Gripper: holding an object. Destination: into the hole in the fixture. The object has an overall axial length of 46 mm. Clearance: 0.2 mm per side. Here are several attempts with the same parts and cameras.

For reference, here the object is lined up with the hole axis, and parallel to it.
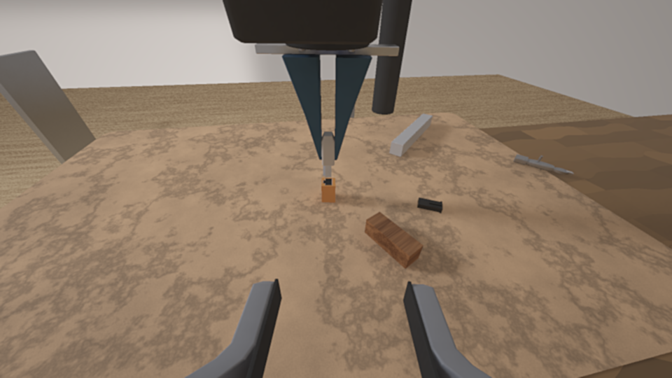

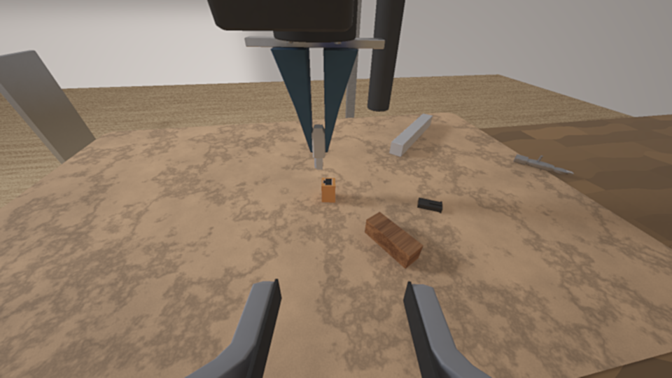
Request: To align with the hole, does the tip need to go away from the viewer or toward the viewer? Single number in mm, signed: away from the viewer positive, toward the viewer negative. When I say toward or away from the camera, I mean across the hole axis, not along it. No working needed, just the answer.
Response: -9.6

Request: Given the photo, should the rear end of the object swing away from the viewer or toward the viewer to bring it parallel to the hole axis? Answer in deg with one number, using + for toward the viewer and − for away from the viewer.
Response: 0

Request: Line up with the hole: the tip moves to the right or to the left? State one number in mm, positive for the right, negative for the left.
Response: 9.1

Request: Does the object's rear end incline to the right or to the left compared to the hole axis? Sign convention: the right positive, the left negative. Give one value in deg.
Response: 0

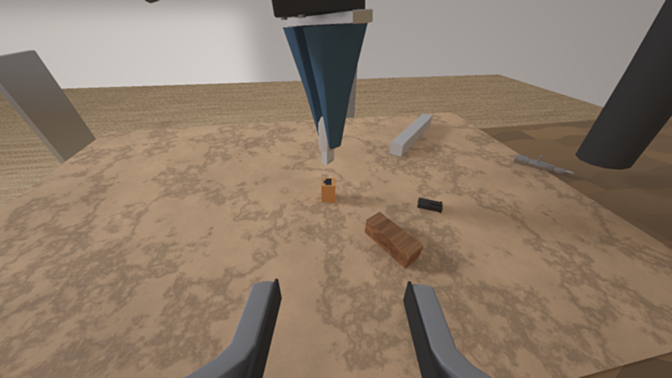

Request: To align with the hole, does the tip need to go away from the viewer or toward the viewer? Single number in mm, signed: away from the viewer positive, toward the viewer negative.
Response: 4.3

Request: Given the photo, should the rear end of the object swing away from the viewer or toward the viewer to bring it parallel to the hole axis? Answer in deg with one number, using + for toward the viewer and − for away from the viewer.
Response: 0

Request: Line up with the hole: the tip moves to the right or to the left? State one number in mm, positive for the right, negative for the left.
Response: 0.3

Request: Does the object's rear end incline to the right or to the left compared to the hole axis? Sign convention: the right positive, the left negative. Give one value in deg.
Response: 0

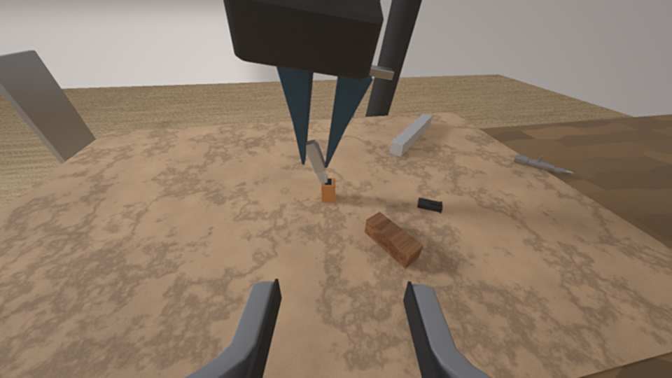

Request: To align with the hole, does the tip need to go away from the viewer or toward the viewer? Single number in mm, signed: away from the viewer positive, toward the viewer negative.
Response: -0.9

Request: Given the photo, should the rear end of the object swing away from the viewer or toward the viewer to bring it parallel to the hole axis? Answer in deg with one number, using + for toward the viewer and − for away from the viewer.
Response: 2

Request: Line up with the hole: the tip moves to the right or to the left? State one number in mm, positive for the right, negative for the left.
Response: 4.2

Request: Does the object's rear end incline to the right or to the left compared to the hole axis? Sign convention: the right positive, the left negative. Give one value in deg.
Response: -17

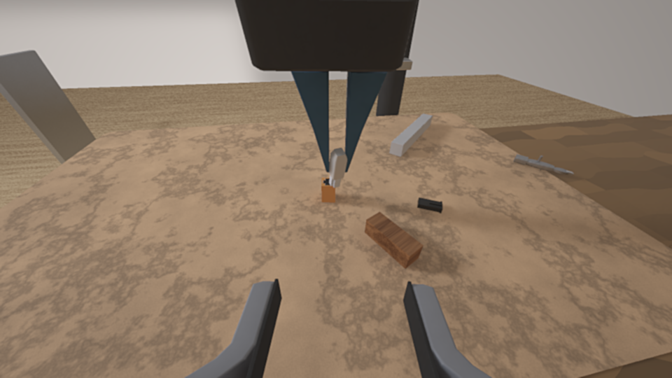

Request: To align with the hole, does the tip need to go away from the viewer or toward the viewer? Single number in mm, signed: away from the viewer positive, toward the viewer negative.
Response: 6.1

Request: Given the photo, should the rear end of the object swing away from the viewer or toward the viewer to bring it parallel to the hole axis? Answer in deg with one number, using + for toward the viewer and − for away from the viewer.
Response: -15

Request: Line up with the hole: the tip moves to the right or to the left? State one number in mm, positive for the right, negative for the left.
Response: -6.8

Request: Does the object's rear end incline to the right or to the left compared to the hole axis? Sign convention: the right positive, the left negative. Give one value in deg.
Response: 5

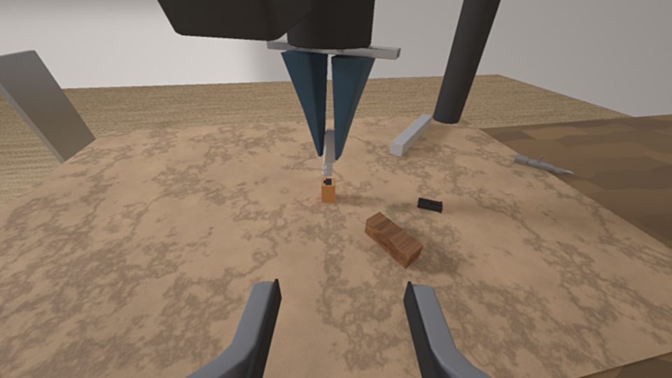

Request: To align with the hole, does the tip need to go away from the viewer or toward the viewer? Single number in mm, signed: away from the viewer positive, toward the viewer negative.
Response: 4.0

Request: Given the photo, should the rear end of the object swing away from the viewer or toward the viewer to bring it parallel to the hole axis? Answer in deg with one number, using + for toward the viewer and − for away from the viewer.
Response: 19

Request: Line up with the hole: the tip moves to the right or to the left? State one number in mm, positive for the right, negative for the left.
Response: 0.1

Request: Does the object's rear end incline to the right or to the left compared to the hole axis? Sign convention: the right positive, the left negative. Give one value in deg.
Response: 4

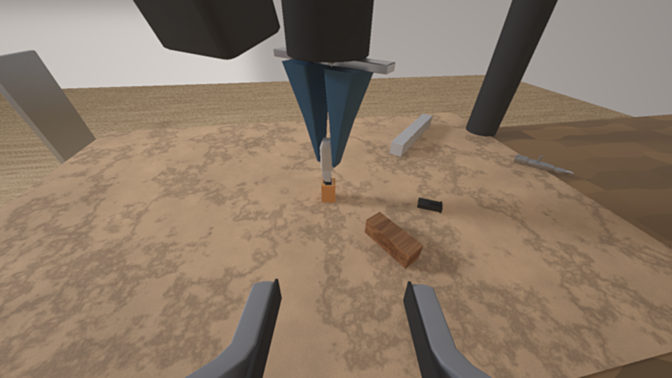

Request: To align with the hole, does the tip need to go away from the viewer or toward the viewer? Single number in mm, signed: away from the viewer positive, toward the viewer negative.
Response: -1.6

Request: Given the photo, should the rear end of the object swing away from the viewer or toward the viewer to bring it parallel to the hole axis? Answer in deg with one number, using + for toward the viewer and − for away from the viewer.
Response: -1

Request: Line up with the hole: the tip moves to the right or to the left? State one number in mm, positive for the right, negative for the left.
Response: 0.3

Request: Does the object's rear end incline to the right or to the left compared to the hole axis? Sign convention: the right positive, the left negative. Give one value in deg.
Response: -1

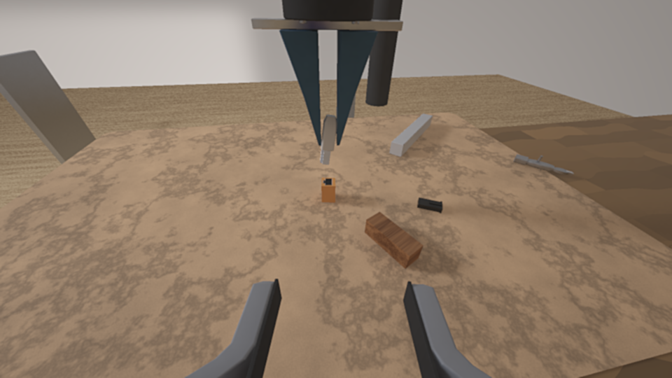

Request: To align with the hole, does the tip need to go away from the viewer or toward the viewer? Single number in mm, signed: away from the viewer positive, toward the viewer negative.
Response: 2.2

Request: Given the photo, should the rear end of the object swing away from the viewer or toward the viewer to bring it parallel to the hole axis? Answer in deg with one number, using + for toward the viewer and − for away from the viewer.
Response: 10

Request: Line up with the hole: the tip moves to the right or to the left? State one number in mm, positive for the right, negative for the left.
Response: 2.9

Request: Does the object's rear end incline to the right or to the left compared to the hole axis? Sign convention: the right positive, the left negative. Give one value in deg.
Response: 7
